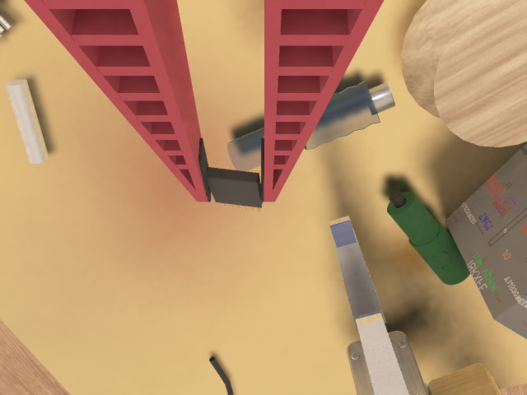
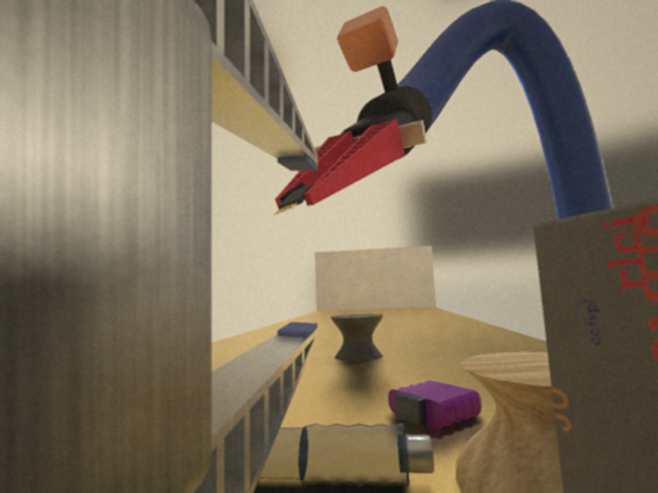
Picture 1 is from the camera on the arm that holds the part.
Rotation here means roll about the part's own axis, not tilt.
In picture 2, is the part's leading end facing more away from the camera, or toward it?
toward

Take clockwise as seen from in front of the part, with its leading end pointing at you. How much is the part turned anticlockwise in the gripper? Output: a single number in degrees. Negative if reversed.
9
